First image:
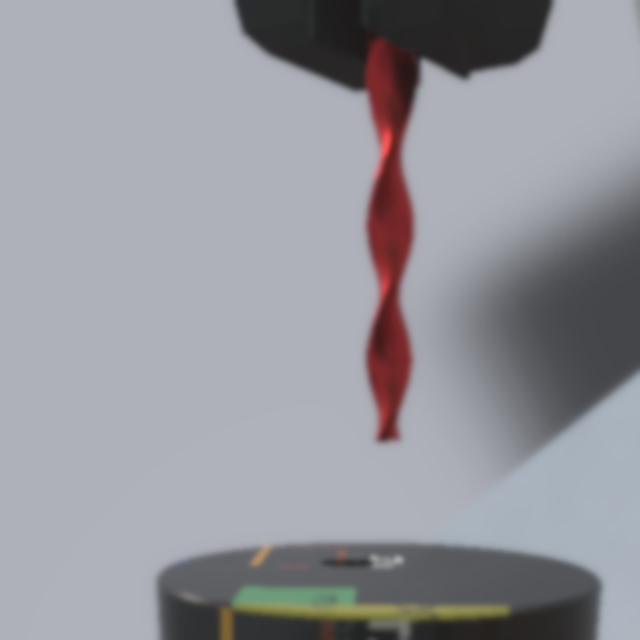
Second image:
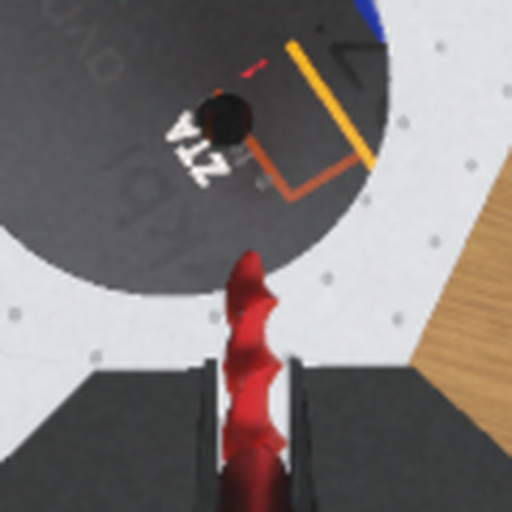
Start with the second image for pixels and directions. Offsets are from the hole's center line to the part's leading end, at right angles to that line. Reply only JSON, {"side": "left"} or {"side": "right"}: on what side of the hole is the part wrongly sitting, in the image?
{"side": "right"}

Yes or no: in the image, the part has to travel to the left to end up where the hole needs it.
Yes

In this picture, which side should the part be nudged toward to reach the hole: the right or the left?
It should be nudged toward the left.

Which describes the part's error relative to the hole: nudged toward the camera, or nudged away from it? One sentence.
It's nudged away from the camera.
